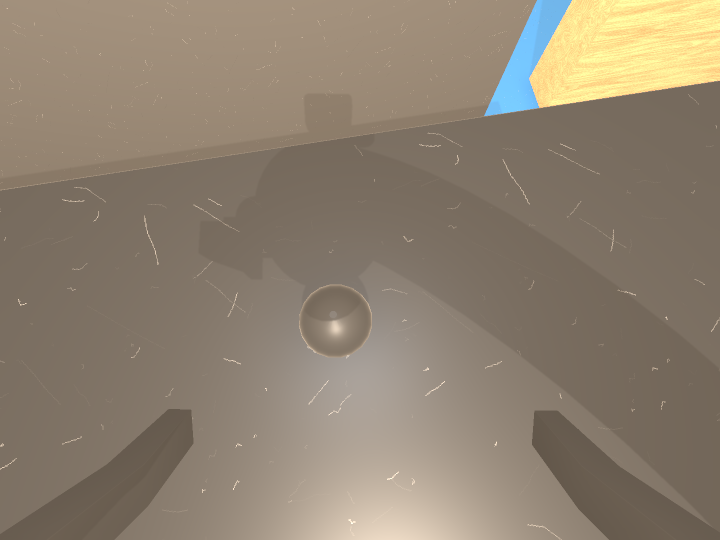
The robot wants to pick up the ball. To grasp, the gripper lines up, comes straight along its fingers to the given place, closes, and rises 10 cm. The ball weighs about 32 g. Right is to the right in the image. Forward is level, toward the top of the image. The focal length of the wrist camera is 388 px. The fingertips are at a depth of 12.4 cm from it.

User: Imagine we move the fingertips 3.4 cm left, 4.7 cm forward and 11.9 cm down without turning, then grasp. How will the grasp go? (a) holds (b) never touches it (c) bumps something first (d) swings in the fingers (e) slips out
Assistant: a

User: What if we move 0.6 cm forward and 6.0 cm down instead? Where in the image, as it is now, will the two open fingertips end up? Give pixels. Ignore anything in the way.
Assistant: (247, 399) and (477, 400)

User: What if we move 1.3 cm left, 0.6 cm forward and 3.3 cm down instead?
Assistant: (196, 402) and (465, 403)

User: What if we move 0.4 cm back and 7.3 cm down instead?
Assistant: (252, 418) and (472, 419)

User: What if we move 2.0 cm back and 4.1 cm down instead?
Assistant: (228, 469) and (496, 470)

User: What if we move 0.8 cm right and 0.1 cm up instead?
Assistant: (216, 426) and (558, 428)

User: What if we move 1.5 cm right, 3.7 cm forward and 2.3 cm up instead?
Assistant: (227, 298) and (604, 299)

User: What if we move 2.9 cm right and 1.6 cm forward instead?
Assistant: (285, 374) and (615, 375)

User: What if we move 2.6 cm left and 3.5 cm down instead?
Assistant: (163, 417) and (431, 418)
